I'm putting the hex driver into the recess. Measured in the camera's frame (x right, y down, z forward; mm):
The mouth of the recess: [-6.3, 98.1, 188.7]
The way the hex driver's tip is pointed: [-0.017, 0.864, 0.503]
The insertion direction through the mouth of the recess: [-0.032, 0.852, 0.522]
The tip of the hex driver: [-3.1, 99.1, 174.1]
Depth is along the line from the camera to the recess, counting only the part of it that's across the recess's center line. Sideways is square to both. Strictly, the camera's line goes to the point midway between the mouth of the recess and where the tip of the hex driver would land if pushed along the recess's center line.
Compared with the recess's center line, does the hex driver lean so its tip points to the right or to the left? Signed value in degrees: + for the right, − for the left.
0.9

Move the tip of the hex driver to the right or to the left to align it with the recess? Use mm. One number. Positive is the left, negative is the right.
3.1

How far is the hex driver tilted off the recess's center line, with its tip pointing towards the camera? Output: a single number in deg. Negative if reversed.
1.3

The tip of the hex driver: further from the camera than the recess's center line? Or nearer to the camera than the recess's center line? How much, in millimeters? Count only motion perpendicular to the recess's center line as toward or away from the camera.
Nearer, 13.0 mm
